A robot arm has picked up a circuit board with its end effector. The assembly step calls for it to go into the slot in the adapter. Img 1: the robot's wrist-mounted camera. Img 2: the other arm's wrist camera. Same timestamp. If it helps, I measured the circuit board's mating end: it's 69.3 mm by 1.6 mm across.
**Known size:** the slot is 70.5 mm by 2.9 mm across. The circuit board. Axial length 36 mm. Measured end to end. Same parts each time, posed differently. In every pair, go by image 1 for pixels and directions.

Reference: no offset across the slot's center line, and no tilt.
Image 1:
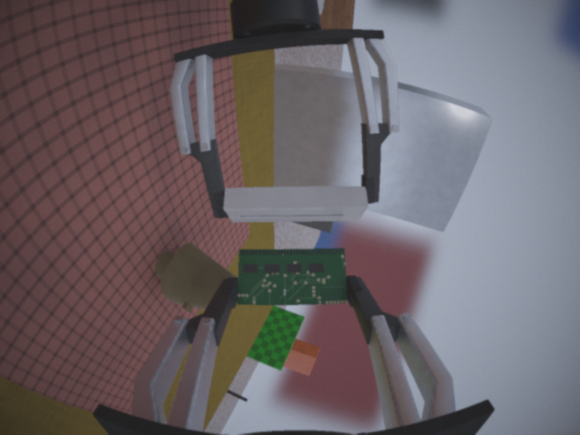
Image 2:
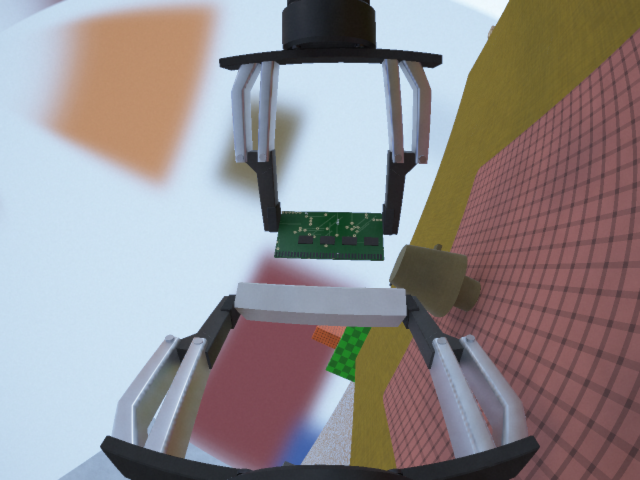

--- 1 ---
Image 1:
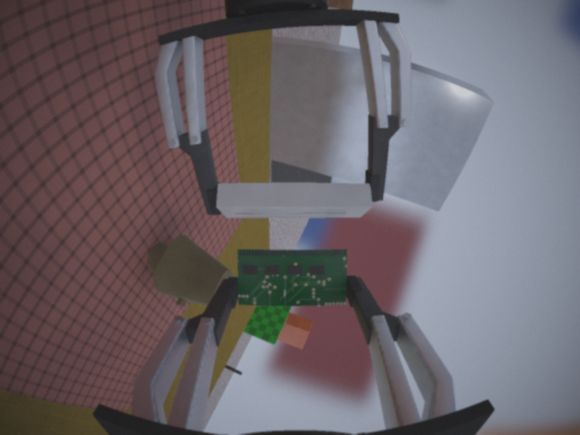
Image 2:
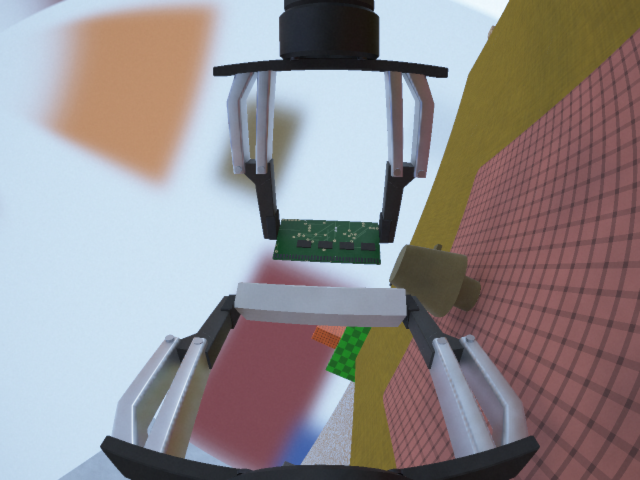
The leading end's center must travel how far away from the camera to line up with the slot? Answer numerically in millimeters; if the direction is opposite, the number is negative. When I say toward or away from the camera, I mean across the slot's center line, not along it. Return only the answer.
-3.2
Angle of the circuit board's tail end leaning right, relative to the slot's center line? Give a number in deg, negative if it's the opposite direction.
0
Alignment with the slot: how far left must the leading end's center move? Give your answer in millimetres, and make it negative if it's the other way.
1.6
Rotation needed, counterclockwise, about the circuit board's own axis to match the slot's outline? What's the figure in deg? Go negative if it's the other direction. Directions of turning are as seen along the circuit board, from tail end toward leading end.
-1
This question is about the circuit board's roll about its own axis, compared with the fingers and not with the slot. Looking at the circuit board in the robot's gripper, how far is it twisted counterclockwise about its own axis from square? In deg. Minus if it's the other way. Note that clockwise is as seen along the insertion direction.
0
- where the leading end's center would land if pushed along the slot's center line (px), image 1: (292, 214)

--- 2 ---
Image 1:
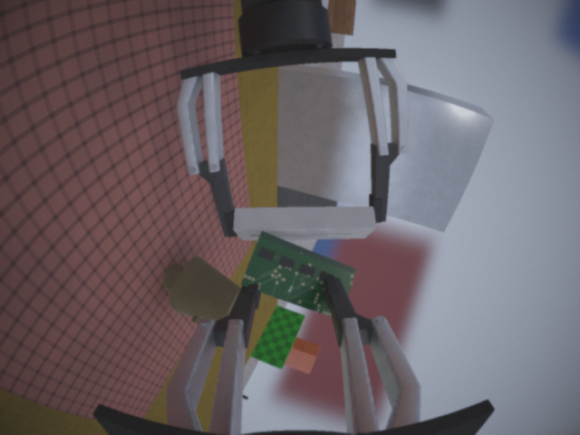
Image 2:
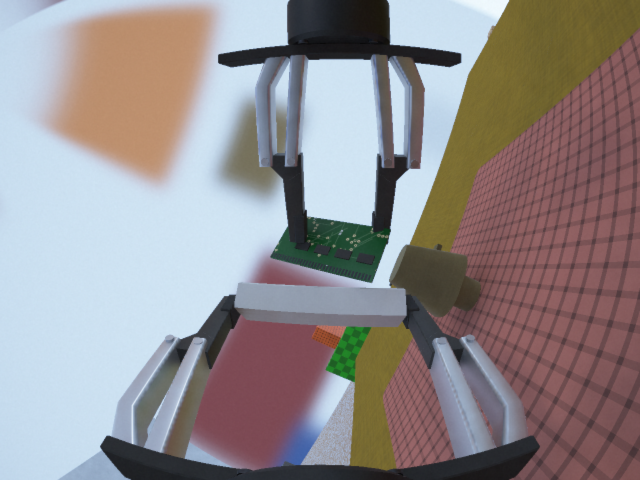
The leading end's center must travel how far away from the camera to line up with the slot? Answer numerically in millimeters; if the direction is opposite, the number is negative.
6.3
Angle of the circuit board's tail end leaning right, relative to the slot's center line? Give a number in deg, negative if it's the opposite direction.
-20
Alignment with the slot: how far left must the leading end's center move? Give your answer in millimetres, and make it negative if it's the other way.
6.8
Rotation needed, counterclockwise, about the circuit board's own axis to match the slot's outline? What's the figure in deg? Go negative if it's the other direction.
16
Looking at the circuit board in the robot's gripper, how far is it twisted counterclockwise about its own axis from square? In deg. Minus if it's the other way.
-16
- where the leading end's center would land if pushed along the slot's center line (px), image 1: (310, 232)

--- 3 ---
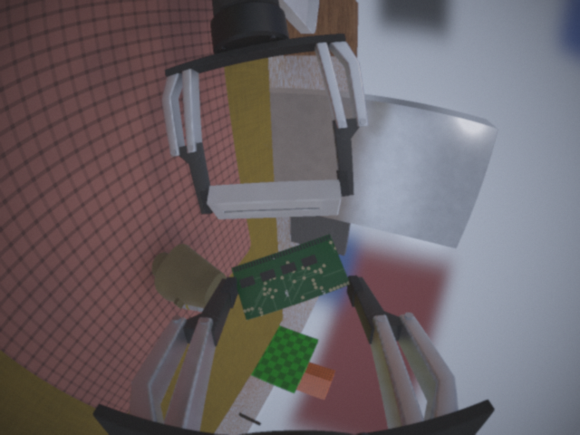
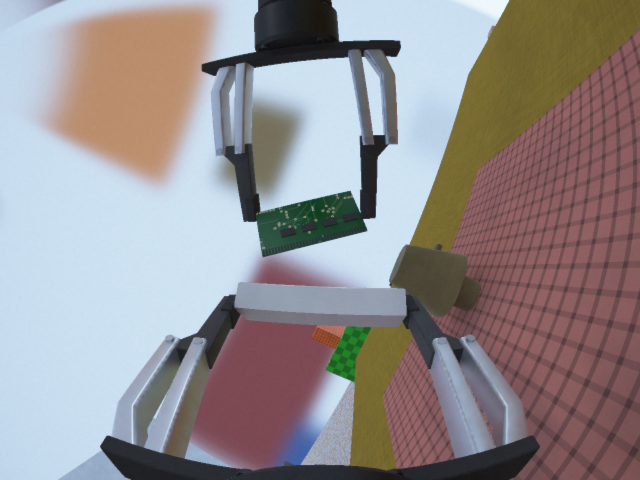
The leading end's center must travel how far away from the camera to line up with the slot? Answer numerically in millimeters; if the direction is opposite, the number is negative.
4.1
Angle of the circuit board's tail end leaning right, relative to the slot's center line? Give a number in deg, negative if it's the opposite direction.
18
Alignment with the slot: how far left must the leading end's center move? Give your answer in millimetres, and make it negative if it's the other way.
8.0
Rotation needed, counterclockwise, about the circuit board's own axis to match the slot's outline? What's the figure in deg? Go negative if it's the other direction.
0
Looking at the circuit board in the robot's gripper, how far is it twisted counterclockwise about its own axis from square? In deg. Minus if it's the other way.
4
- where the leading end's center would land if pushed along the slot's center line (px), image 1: (281, 207)

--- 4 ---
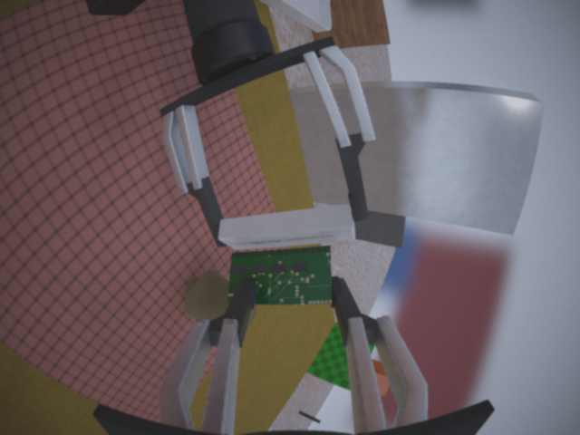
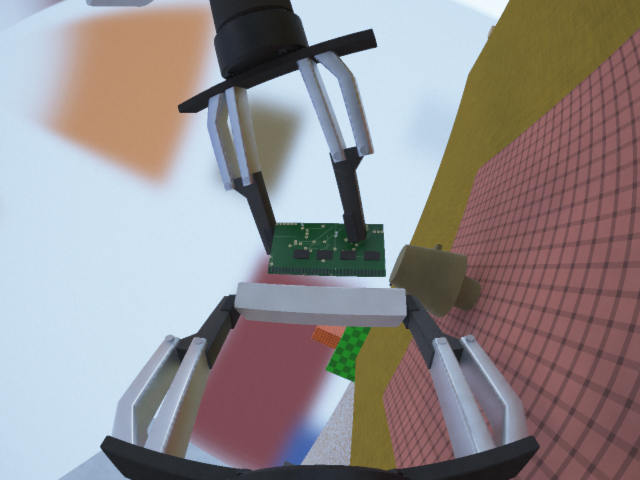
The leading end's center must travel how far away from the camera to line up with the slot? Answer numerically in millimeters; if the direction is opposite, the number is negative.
6.8
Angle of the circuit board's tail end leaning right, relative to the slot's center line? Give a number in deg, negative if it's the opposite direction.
0
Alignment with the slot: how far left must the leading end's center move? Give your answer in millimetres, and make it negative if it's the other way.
-1.9
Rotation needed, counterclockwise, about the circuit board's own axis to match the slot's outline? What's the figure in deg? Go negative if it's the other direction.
1
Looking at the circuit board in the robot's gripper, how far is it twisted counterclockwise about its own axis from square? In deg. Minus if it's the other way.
17
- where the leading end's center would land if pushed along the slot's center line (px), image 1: (278, 237)

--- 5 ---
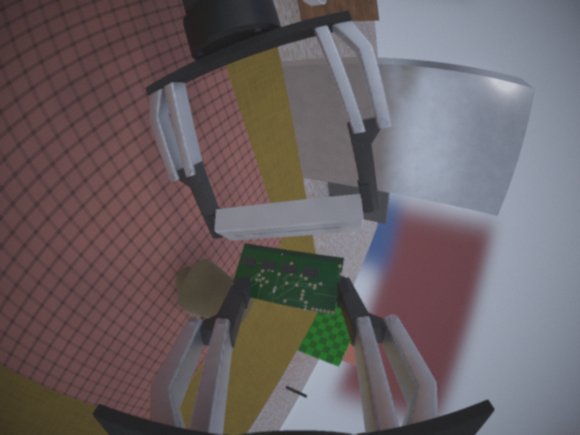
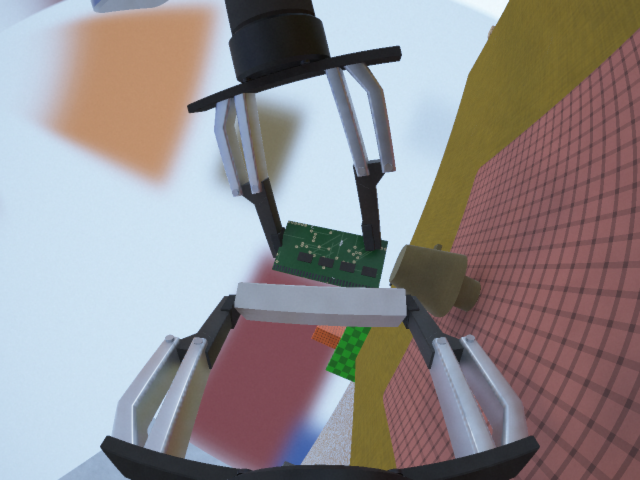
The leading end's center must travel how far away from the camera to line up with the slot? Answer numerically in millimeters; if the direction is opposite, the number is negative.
-7.2
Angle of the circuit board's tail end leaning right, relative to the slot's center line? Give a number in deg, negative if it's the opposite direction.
-14
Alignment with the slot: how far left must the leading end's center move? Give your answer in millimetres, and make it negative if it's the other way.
5.0
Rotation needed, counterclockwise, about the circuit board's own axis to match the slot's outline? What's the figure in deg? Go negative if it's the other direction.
1
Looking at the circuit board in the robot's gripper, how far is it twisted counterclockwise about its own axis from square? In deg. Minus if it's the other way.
12
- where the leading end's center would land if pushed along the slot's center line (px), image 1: (291, 234)
